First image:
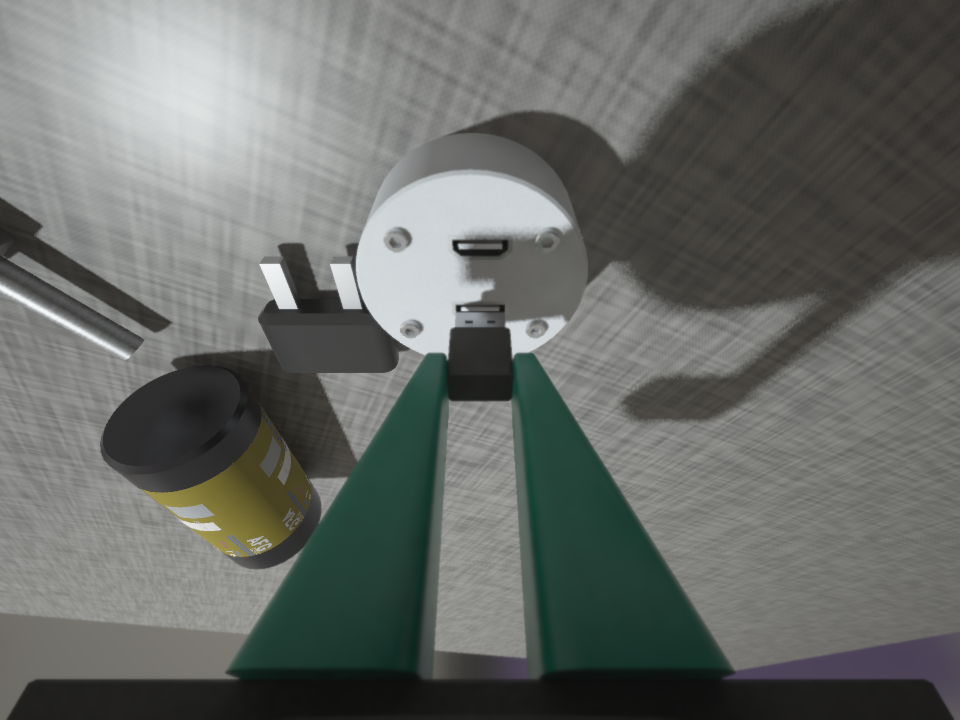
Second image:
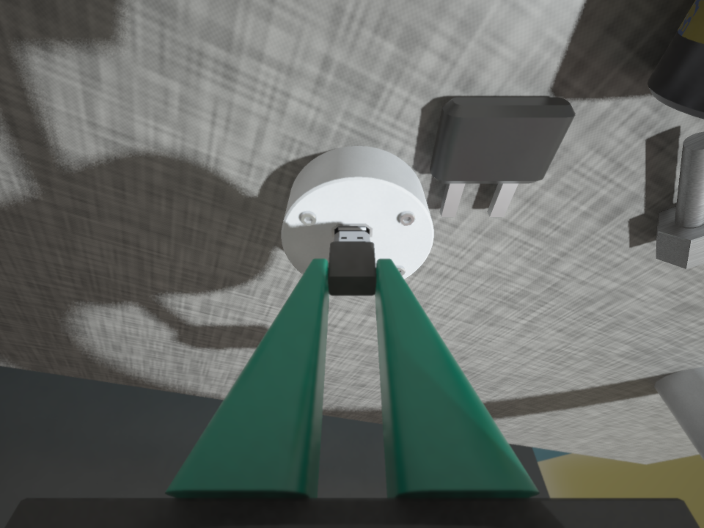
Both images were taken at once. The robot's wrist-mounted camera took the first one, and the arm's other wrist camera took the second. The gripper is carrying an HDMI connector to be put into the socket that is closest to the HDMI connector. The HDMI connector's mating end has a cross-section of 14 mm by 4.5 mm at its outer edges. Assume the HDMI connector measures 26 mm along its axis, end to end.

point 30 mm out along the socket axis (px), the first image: [480, 389]
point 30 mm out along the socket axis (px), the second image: [352, 287]
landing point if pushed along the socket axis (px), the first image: [480, 311]
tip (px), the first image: [480, 318]
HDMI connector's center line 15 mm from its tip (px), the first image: [480, 355]
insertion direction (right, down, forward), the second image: [0.00, -0.72, 0.69]
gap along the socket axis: 3.1 mm
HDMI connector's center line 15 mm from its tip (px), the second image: [352, 262]
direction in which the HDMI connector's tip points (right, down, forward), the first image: [0.00, -0.72, 0.69]
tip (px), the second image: [352, 235]
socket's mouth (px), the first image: [480, 311]
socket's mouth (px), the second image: [352, 230]
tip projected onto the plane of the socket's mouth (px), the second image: [352, 230]
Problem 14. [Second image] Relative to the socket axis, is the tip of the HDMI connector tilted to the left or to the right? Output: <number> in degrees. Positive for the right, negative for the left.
0
